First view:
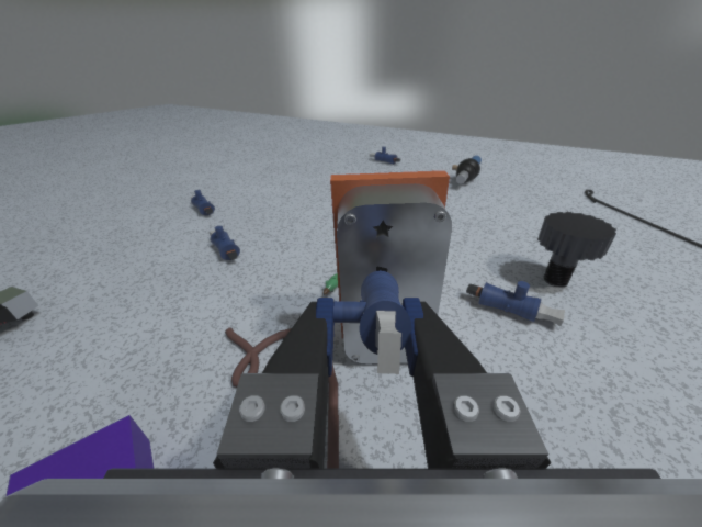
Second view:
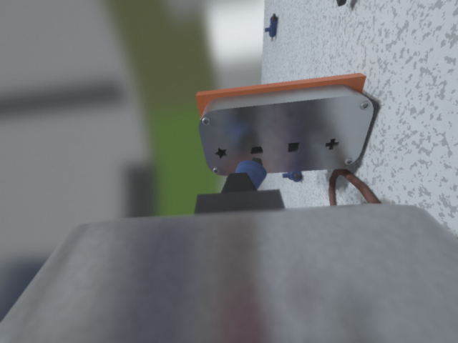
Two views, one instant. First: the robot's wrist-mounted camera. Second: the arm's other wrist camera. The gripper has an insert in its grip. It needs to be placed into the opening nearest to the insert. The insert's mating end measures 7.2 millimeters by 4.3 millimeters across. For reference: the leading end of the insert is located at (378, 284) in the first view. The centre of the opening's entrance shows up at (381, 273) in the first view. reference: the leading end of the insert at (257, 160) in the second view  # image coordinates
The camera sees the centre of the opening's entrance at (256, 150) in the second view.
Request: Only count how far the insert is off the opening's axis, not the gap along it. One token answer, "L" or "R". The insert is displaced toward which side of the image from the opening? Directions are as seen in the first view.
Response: L

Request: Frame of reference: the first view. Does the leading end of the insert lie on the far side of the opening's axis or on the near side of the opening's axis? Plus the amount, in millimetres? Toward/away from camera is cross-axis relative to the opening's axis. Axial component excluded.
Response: near side, 0.6 mm

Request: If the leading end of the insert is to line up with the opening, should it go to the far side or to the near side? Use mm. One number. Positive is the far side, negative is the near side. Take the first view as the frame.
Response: 0.6

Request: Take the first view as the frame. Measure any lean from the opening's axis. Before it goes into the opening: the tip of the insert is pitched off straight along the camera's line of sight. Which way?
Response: Away from the lens
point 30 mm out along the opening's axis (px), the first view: (389, 325)
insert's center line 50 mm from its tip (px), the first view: (387, 344)
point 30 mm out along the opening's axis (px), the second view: (260, 184)
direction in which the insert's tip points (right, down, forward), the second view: [0.40, -0.62, 0.68]
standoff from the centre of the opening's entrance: 7.8 mm
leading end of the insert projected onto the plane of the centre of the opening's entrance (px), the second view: (256, 153)
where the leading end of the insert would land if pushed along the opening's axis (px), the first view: (377, 273)
